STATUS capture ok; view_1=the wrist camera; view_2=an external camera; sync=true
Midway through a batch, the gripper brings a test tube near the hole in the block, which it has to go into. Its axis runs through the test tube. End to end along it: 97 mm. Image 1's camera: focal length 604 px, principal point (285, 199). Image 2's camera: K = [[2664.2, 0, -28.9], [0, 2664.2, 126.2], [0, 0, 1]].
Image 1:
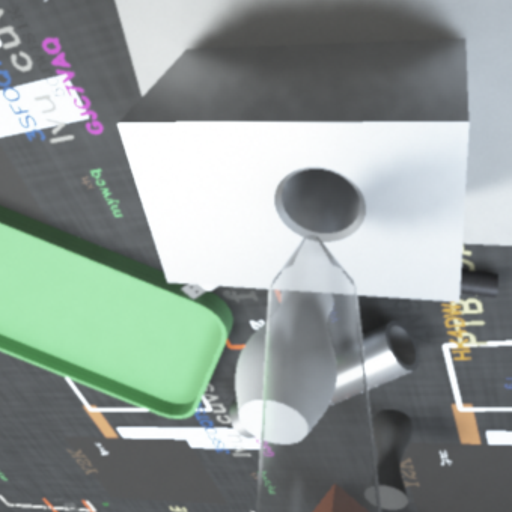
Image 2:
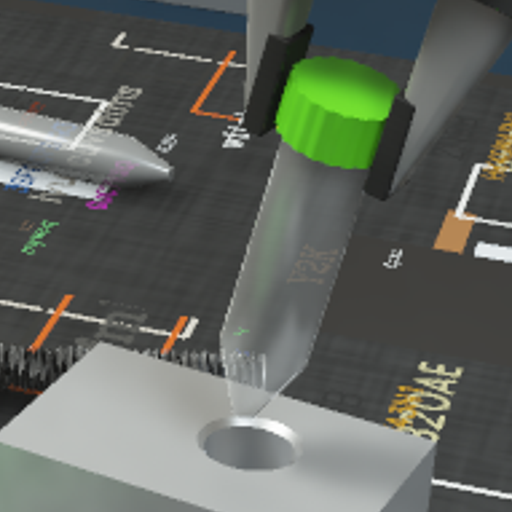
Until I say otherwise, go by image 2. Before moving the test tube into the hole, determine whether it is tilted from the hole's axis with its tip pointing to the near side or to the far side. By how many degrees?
6° to the far side

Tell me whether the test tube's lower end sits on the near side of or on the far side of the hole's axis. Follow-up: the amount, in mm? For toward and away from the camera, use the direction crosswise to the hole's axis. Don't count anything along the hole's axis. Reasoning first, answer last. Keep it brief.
Image 2: tip at (243, 412), hole at (249, 443)
Image 1: tip at (311, 242), hole at (319, 205)
Let g be the gap along the axis, d the offset away from image 2's camera, and s the offset to the right in image 2
s ≈ -2.4 mm
In image 2 it looks 7.4 mm out along the axis: 0.86 g + 0.5 d = 7.4
In image 1 it looks 10.5 mm out along the axis: 0.61 g - 0.61 d - 0.51 s = 10.5
Solving: g = 11.0 mm, d = -4.2 mm
Answer: 4.2 mm to the near side

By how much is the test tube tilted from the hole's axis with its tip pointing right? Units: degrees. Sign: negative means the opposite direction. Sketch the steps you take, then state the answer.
Tip at (243, 412)
50 mm back along its center line: (295, 250)
If it were straight, that would be at (259, 233)
The difference has a component of 37.3 px right
At about 4.16 px/mm, that's 37.3 / 4.16 = 9.0 mm
Its tail end leans asin(9.0 / 50) = 10° that way, so its tip points left
Answer: -10
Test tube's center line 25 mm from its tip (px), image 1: (313, 309)
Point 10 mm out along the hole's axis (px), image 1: (312, 227)
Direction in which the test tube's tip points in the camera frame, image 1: [0.02, -0.59, 0.80]
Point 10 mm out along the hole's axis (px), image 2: (253, 408)
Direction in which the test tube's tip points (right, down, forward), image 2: [-0.20, 0.84, 0.51]
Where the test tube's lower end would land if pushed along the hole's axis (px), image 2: (239, 450)
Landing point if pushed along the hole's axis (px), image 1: (318, 219)

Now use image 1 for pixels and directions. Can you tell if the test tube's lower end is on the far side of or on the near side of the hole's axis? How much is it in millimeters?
4.8 mm to the far side
